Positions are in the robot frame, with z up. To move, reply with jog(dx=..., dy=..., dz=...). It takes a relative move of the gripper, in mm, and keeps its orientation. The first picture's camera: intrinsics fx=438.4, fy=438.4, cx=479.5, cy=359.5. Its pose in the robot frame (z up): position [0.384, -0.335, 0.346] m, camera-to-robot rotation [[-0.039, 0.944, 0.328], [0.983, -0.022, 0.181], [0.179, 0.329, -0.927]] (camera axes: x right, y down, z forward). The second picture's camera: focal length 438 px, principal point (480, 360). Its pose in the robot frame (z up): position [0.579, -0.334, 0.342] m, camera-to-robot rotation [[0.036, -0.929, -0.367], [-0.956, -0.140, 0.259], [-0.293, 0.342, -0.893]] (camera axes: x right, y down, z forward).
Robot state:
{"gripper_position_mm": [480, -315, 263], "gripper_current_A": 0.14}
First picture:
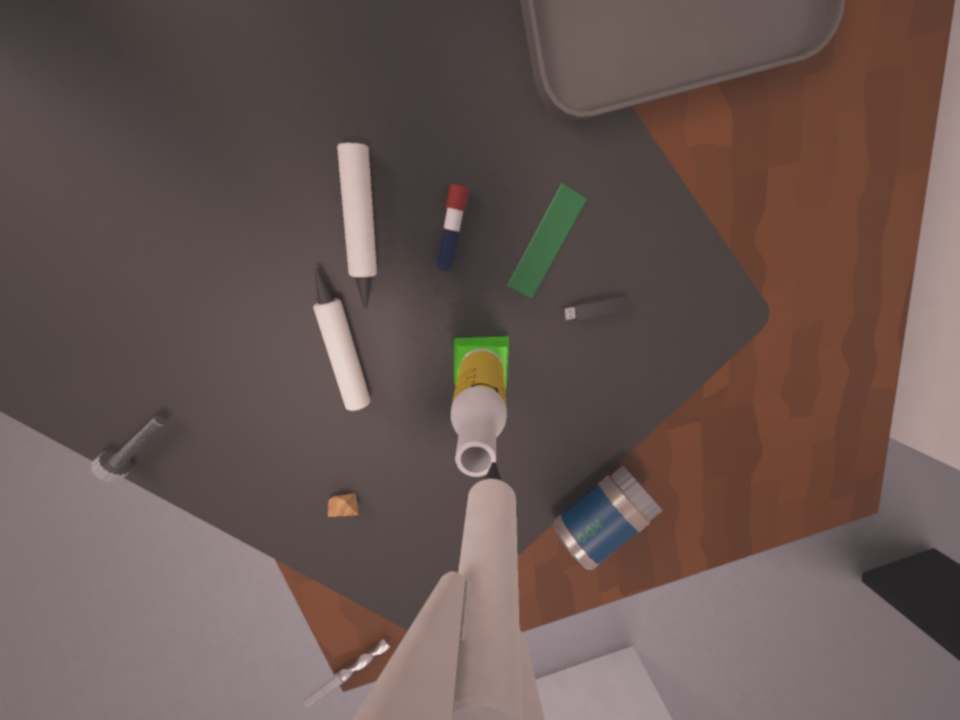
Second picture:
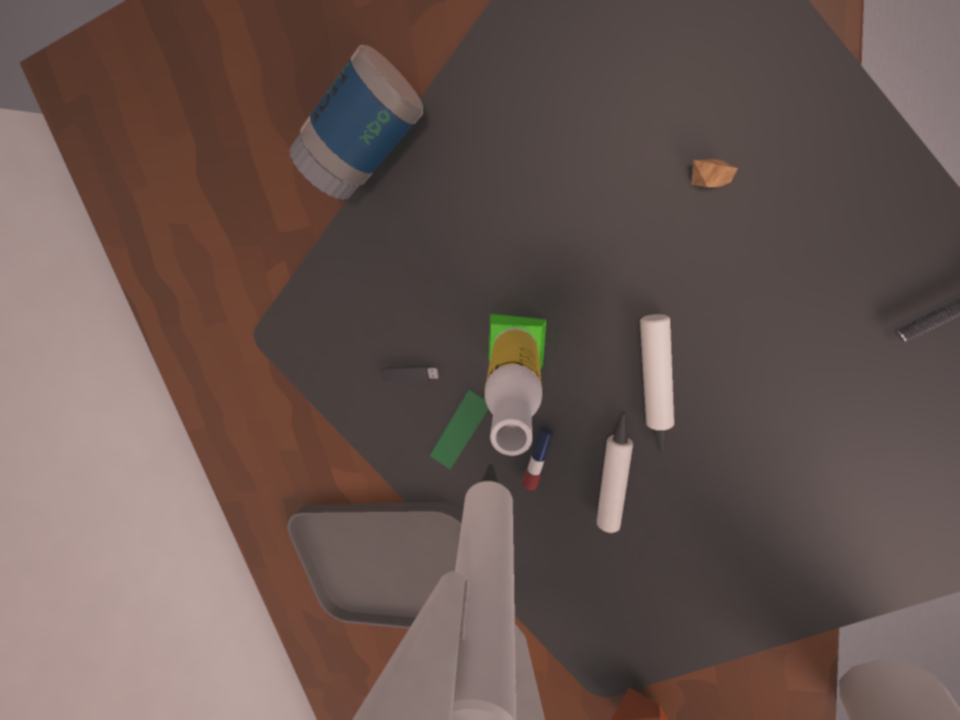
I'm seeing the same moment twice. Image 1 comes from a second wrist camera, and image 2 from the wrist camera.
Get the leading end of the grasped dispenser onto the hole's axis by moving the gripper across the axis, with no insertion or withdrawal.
jog(dx=6, dy=-7, dz=-2)
